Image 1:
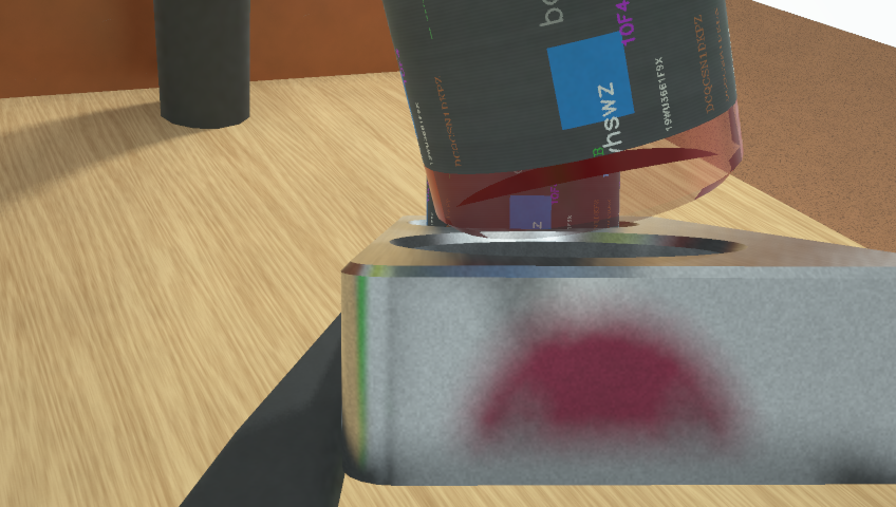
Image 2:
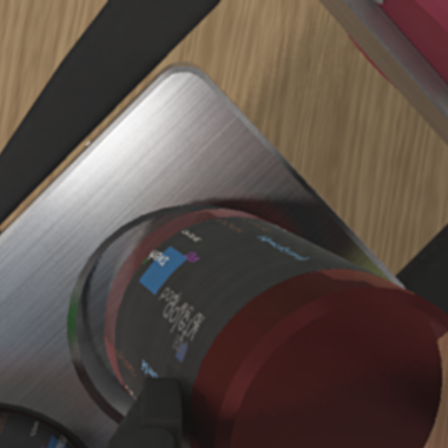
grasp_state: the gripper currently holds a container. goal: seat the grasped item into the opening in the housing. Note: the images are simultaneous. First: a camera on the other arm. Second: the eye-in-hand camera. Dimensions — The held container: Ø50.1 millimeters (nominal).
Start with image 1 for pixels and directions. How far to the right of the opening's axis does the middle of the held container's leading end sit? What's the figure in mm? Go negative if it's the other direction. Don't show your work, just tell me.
4

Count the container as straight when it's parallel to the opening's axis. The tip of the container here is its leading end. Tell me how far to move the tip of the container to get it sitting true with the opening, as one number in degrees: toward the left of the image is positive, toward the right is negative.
11.4°

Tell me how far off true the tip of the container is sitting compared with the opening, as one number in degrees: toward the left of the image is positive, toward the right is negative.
-11.4°

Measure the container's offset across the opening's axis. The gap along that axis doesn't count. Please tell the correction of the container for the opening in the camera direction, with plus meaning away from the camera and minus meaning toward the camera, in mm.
+6 mm

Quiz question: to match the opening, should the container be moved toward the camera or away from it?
Away from it

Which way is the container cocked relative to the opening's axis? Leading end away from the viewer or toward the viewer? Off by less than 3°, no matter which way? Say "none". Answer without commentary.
Away

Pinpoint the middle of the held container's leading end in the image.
(585, 188)

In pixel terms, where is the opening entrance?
(563, 241)

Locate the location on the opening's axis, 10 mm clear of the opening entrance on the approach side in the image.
(564, 184)

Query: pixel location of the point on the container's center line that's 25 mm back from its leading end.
(556, 36)

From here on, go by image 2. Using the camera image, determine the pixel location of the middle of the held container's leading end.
(207, 315)

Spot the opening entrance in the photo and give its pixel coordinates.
(194, 330)

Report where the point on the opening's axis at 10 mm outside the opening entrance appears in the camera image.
(194, 343)

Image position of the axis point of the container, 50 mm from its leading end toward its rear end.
(303, 391)

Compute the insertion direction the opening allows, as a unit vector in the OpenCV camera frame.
[0.01, -0.29, 0.96]

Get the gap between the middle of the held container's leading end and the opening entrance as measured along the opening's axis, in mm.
9 mm

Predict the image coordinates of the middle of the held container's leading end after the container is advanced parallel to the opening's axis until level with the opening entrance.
(206, 304)

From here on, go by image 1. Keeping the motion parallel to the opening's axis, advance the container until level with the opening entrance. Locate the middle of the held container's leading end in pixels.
(584, 244)

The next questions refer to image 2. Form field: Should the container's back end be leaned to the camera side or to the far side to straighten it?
The back end should be leaned 3.0° to the camera side.

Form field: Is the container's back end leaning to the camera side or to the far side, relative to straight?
The back end leans 3.0° to the far side.
